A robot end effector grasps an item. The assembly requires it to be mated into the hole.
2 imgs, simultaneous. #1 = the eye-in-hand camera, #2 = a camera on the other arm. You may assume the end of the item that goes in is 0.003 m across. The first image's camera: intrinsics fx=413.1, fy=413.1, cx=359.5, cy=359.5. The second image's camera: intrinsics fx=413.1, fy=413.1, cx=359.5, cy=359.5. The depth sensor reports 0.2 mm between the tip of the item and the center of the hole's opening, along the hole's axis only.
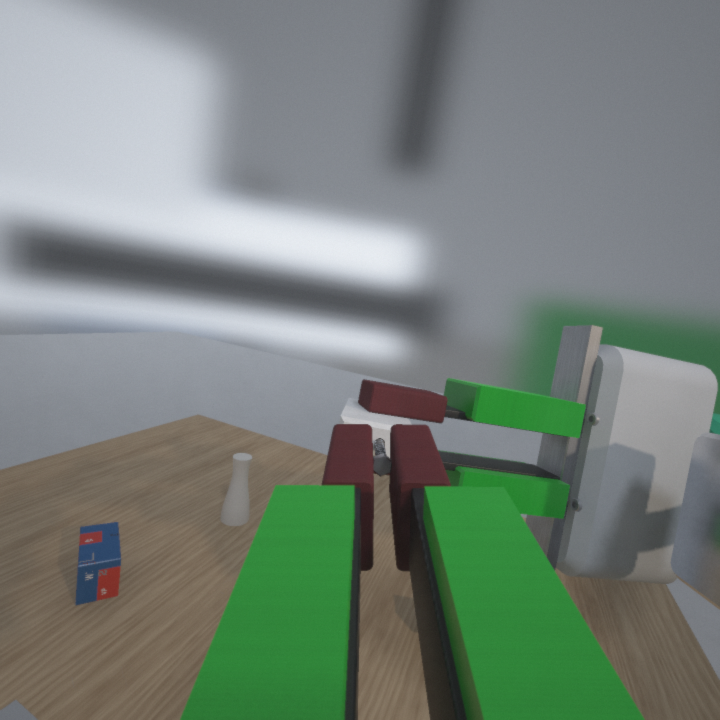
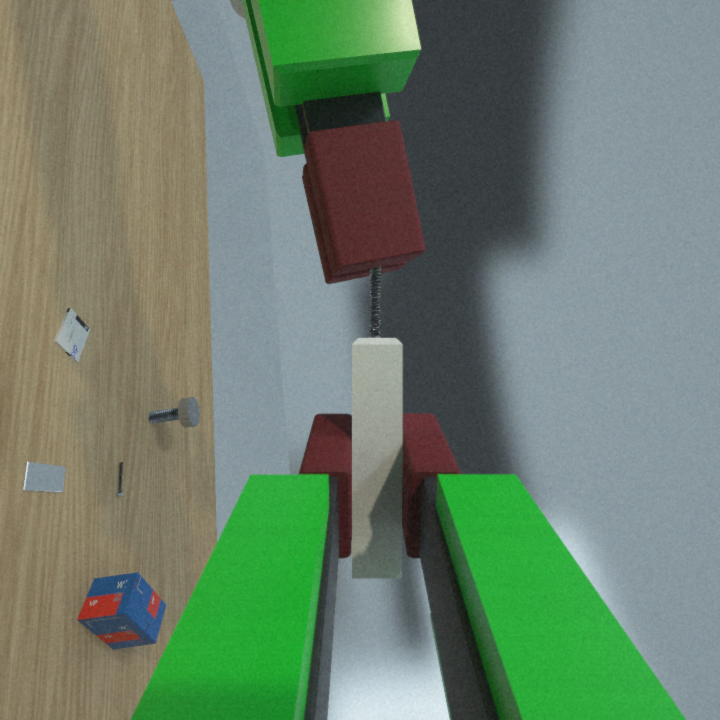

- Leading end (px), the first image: (379, 443)
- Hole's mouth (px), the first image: (379, 443)
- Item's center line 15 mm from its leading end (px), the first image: (380, 454)
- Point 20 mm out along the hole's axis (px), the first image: (381, 460)
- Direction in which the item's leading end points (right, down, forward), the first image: [0.02, 0.00, 1.00]
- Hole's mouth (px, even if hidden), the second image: (374, 338)
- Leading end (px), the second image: (374, 338)
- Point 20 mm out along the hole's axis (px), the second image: (374, 256)
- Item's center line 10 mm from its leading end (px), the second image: (375, 297)
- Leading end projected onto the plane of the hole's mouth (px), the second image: (374, 338)
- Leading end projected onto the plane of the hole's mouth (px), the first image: (379, 443)

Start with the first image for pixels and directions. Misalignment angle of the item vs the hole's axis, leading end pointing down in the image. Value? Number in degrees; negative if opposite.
+1

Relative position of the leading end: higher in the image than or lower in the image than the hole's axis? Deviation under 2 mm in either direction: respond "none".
none

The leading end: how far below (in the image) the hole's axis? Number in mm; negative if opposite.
-0.1
